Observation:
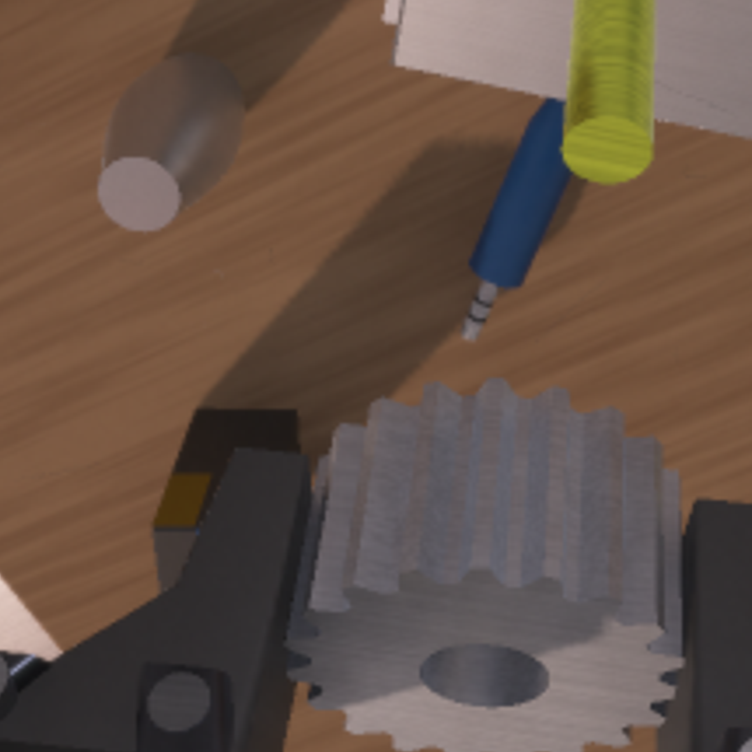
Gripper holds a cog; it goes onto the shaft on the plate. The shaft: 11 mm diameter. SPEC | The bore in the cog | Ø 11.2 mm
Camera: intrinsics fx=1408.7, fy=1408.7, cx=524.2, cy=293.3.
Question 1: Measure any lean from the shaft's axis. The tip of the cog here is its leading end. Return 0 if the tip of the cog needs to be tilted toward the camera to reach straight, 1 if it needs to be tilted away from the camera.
0
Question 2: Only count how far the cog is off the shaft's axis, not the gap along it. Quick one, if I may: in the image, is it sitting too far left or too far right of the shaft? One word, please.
left
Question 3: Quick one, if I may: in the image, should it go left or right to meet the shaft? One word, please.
right
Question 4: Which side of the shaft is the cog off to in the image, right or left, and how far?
Left, 9 mm
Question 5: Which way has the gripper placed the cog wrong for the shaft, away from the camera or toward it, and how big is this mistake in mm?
Toward the camera, 4 mm.
